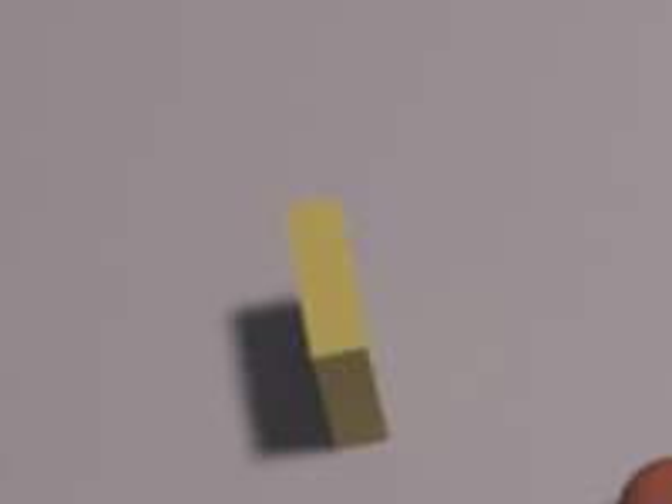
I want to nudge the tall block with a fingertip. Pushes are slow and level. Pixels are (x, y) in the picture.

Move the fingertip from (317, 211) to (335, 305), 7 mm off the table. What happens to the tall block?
It slides along with almost no turn.
